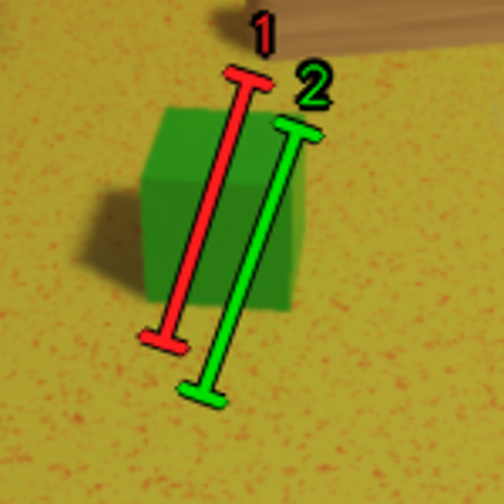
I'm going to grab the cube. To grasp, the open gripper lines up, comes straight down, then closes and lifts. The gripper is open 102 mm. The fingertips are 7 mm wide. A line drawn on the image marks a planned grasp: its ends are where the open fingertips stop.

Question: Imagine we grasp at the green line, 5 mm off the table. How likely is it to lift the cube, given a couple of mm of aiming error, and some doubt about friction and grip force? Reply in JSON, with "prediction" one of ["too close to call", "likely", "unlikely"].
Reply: {"prediction": "likely"}
